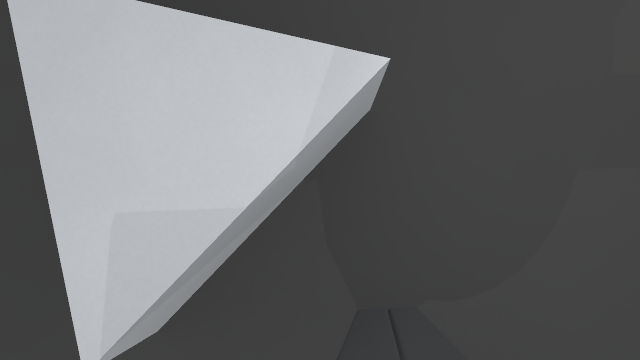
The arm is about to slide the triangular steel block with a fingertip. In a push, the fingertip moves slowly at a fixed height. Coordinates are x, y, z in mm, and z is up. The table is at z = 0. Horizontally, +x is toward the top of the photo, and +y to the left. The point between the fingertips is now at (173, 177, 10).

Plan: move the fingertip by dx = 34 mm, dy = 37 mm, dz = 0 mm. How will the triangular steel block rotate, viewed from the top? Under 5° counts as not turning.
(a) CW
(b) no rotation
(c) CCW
b

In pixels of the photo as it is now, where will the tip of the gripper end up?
(224, 179)
